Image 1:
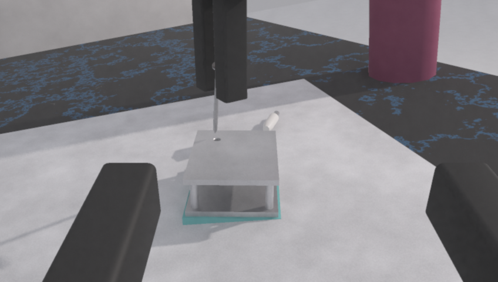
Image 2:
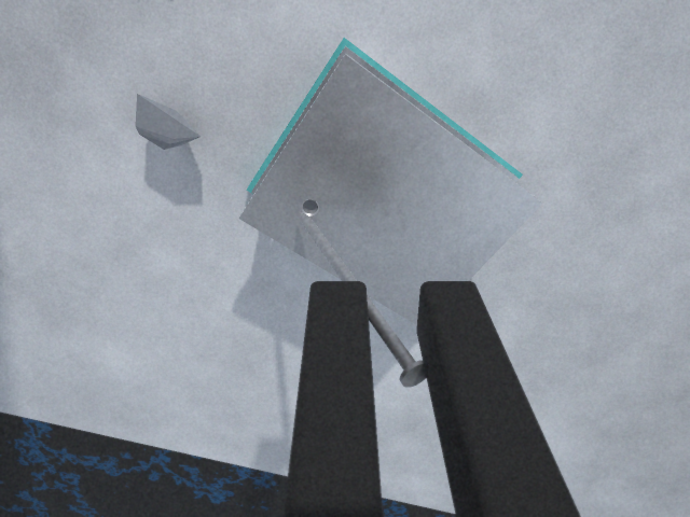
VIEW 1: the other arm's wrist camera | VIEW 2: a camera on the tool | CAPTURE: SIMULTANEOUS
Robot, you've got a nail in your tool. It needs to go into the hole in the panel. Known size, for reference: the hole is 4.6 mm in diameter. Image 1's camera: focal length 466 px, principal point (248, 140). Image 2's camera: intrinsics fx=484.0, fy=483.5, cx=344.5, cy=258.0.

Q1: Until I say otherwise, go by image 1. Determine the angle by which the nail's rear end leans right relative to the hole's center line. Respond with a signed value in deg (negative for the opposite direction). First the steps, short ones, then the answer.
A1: Tip at (215, 133)
30 mm back along its center line: (216, 104)
If it were straight, that would be at (213, 92)
The difference has a component of 2.3 px right
At about 1.51 px/mm, that's 2.3 / 1.51 = 1.5 mm
Its rear end leans asin(1.5 / 30) = 3° that way, so its tip points left
So: 3
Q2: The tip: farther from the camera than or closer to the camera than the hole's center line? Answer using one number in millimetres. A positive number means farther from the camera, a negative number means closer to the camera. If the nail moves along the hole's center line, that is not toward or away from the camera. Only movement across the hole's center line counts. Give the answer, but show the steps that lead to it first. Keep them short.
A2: Image 1: tip at (215, 133), hole at (217, 139)
Image 2: tip at (300, 212), hole at (310, 207)
Let g be the gap along the axis, d the offset away from image 1's camera, and s the offset to the right in image 1
s ≈ -1.3 mm
In image 1 it looks 4.4 mm out along the axis: 0.91 g + 0.42 d = 4.4
In image 2 it looks -2.7 mm across the axis (right is positive): -0.95 d + 0.32 s = -2.7
Solving: g = 3.7 mm, d = 2.4 mm
So: 2.4
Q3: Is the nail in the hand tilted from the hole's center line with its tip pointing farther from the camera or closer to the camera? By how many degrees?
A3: 28° farther
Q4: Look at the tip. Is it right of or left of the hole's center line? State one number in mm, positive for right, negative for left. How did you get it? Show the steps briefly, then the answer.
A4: Tip at (215, 133), hole at (217, 139)
Gap along the axis ≈ 3.8 mm
Pushed straight in, it lands at (215, 138)
Its miss has a component of 1.8 px left
Scale that way ≈ 1.42 px/mm
Offset = 1.8 / 1.42 = 1.3 mm
So: -1.3
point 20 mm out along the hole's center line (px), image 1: (216, 112)
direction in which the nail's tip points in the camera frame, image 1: [-0.08, 0.61, 0.79]
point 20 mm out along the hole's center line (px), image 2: (305, 236)
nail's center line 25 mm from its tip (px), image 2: (335, 261)
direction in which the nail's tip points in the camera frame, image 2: [-0.43, -0.58, 0.69]
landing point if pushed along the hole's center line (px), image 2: (301, 207)
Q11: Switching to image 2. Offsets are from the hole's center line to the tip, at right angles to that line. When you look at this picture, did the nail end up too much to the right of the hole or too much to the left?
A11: left
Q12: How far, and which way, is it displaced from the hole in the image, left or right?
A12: 2.7 mm left
